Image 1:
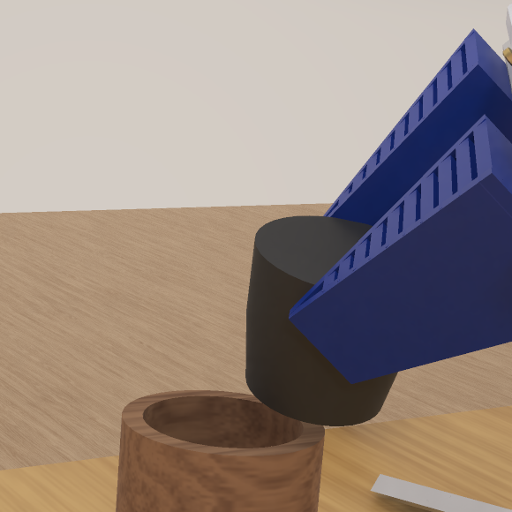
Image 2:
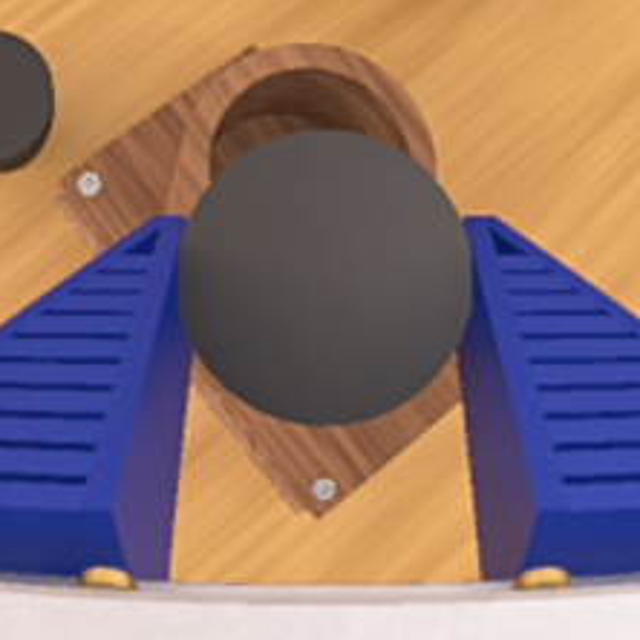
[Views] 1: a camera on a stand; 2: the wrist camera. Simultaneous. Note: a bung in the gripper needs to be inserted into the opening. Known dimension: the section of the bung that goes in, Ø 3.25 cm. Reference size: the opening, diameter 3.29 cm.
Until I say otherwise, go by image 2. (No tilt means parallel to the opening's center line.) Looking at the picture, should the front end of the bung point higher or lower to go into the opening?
lower
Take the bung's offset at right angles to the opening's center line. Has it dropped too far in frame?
Yes
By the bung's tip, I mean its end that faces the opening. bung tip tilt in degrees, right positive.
13
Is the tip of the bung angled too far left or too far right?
Too far right
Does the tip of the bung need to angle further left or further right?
Further left
